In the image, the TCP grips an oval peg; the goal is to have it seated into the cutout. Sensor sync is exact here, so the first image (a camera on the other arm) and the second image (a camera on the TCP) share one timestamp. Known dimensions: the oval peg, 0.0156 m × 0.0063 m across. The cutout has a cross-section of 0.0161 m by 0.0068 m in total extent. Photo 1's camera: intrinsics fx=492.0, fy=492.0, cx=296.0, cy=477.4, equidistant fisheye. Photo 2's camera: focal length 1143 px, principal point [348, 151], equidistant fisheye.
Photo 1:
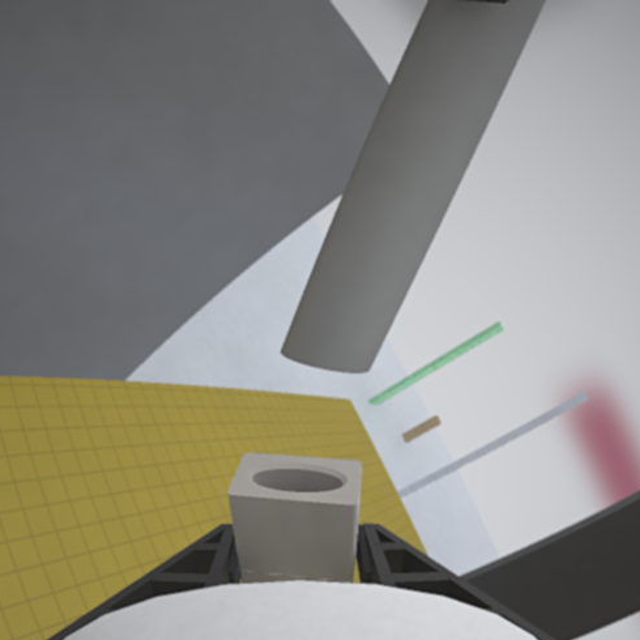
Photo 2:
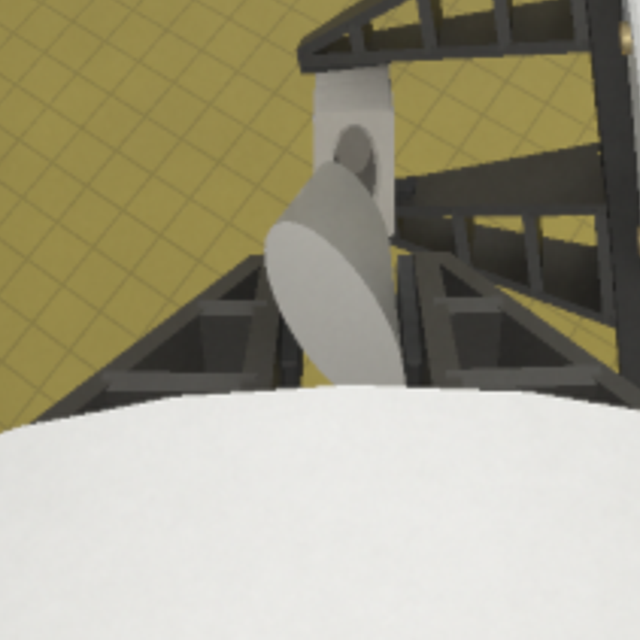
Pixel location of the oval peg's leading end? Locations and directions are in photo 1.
[327, 360]
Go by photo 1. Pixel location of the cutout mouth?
[296, 477]
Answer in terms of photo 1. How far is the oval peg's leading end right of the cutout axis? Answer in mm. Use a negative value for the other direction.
5.2
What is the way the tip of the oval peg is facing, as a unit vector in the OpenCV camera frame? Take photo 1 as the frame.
[-0.34, 0.73, 0.60]
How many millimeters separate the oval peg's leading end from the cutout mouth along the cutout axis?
21.9 mm
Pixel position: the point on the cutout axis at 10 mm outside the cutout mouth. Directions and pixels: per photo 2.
[355, 204]
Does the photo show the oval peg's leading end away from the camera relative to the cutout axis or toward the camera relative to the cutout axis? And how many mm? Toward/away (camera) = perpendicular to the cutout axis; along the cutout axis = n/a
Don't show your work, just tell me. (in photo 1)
Toward, 0.5 mm
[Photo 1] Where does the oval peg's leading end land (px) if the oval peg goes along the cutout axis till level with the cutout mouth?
[327, 478]
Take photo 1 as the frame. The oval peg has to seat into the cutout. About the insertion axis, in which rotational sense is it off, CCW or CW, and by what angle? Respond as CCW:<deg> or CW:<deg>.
CCW:32
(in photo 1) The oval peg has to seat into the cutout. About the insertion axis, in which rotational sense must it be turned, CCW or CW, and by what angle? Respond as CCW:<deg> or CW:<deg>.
CW:32
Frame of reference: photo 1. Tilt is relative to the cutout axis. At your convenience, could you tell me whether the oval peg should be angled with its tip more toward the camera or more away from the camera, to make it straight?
Toward
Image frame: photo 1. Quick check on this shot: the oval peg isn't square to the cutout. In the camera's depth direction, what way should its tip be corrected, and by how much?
Toward the camera, 2°
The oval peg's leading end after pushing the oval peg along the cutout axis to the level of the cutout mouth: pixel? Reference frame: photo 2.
[352, 145]
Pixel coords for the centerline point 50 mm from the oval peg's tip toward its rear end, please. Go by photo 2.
[344, 261]
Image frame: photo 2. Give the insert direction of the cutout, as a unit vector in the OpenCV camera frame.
[-0.01, -0.41, 0.91]
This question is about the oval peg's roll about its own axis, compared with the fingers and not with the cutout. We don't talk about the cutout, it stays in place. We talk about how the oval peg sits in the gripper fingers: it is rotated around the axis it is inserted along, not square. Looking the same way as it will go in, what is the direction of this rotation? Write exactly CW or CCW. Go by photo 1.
CCW
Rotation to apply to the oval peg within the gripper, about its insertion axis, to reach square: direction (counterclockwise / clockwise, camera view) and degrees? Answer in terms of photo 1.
clockwise, 31°
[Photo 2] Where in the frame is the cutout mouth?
[354, 175]
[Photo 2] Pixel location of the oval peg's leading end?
[353, 210]
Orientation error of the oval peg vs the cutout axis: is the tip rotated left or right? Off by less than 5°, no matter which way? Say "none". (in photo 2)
none
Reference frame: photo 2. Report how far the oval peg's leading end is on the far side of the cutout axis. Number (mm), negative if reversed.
-5.2
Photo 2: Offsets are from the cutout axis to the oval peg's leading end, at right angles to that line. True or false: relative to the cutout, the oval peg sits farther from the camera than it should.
False
